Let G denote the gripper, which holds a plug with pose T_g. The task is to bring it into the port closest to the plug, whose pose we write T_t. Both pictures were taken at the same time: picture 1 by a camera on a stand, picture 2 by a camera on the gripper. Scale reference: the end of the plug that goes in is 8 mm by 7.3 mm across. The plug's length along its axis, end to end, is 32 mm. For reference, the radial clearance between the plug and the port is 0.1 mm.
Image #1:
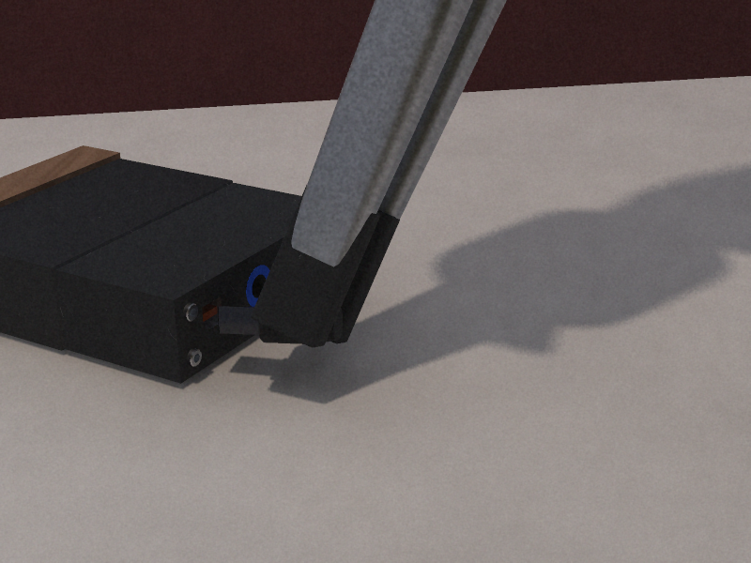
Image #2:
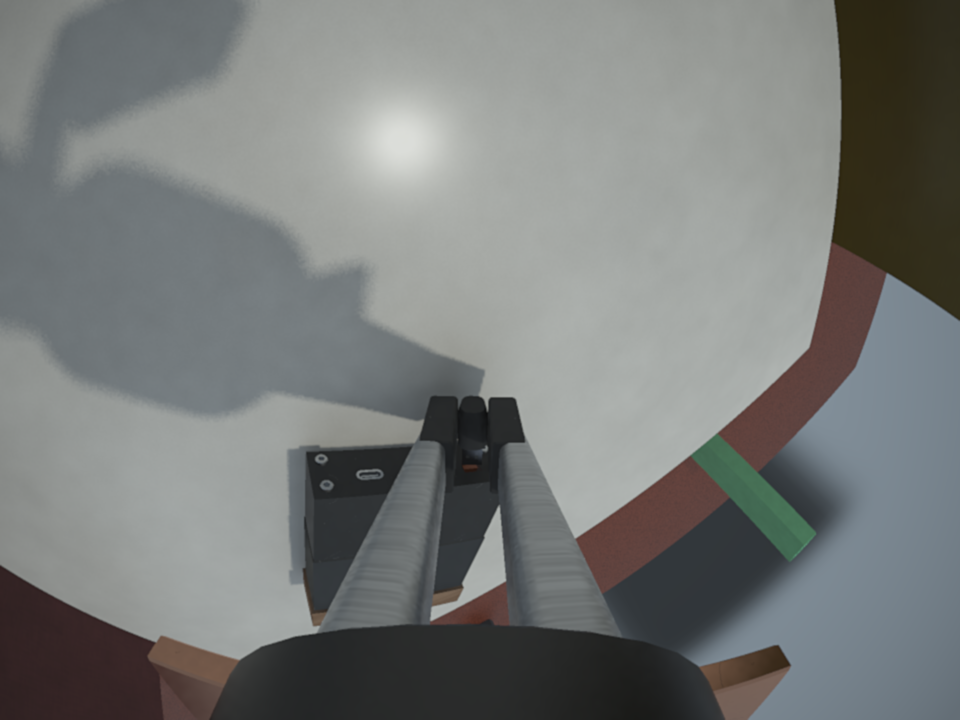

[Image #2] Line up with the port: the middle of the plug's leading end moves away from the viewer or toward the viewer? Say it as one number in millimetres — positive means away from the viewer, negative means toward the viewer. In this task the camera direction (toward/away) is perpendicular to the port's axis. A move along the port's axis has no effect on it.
-0.5
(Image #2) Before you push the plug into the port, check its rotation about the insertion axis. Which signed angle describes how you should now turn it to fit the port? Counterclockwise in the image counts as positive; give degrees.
+23°
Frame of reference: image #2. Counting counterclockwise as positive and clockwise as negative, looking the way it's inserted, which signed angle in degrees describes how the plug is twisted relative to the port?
-23°
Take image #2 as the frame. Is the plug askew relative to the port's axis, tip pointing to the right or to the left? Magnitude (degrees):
right, 12 degrees
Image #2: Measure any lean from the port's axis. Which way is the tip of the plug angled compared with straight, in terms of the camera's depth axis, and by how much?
Away from the camera, 13°
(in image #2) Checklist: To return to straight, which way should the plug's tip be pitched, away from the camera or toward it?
The tip should be pitched 13° toward the camera.
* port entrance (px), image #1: (212, 314)
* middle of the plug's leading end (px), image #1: (223, 319)
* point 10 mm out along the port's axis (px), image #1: (242, 322)
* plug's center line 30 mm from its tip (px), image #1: (329, 323)
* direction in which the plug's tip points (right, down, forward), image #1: [-0.97, -0.02, 0.25]
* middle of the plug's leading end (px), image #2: (472, 458)
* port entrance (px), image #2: (470, 465)
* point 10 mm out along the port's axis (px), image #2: (476, 448)
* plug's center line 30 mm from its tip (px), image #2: (472, 408)
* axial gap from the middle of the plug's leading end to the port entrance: 3.6 mm
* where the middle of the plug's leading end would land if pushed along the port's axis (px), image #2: (469, 464)
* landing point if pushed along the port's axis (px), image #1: (212, 316)
